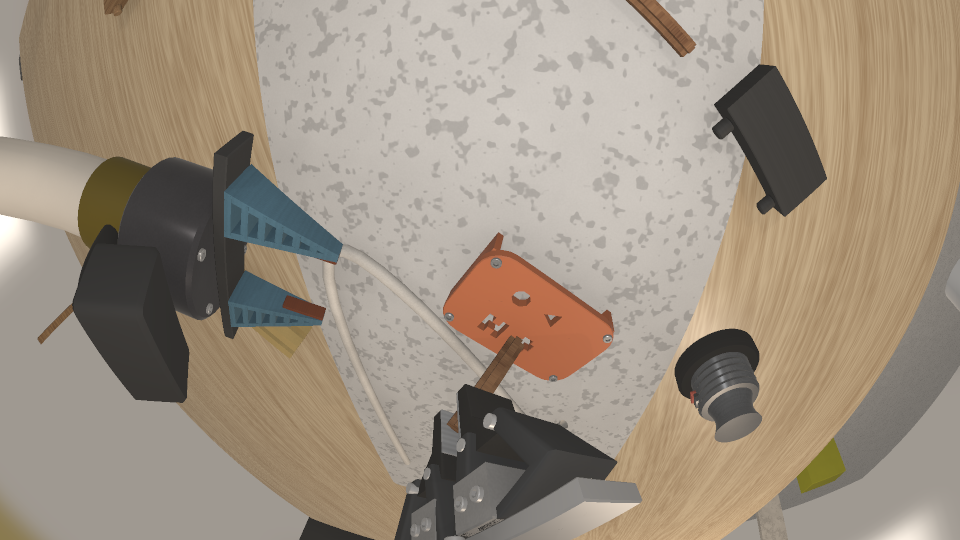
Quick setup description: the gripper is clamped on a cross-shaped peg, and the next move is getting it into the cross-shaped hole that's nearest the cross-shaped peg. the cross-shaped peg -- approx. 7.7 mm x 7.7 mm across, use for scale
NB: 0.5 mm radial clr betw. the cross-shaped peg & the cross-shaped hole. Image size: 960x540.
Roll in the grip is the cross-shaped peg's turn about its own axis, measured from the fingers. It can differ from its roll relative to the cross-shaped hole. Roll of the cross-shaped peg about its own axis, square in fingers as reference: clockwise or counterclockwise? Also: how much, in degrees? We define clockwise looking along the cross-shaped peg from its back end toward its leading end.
2.4 degrees counterclockwise

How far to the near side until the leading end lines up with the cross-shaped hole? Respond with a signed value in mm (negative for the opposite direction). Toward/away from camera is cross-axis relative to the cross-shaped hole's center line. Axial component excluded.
-4.7

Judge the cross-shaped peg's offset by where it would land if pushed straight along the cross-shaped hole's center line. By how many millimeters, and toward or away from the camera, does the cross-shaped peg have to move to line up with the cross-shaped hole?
4.7 mm away from the camera.

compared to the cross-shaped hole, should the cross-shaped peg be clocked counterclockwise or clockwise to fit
clockwise

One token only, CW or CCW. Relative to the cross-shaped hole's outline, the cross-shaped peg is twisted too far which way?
CCW

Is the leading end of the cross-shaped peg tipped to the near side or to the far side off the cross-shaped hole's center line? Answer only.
near side

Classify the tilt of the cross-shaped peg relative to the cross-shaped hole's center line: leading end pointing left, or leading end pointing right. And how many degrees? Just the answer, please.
20.7 degrees right

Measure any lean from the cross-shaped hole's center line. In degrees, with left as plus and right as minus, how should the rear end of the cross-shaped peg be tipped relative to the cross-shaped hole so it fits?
-20.7°

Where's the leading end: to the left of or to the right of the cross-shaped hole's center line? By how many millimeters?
3.2 mm left

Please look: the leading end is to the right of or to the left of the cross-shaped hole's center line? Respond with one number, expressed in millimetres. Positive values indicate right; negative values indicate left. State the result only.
-3.2
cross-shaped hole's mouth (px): (523, 344)
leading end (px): (516, 341)
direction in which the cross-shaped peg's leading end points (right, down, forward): [0.51, -0.55, 0.66]
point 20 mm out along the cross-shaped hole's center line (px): (519, 377)
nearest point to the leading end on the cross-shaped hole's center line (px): (522, 349)
